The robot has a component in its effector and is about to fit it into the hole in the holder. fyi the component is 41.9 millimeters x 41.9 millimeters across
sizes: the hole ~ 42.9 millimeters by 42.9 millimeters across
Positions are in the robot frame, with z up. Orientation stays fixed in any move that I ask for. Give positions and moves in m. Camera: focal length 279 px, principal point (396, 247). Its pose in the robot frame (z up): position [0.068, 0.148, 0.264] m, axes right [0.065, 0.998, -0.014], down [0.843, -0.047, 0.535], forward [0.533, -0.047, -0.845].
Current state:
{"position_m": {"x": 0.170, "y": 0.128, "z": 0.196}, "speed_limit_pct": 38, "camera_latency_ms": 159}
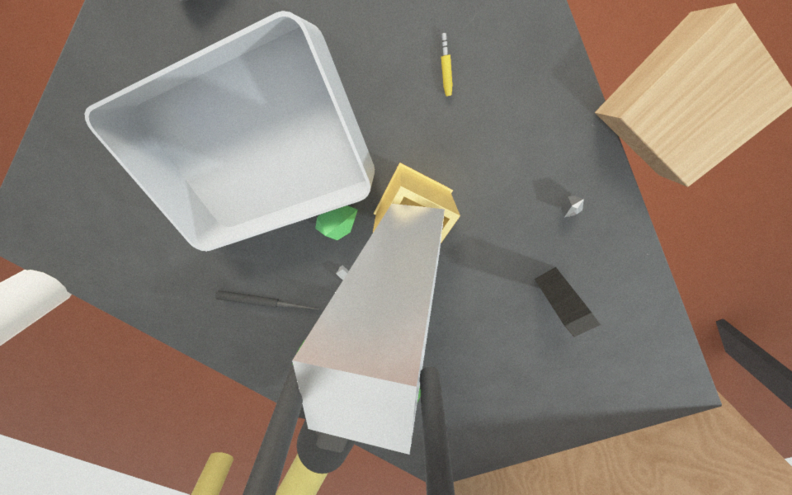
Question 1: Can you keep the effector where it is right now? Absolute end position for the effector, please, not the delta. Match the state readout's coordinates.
{"x": 0.170, "y": 0.128, "z": 0.196}

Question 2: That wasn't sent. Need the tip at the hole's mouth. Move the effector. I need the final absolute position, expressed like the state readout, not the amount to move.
{"x": 0.172, "y": 0.127, "z": 0.189}

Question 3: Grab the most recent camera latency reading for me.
159 ms
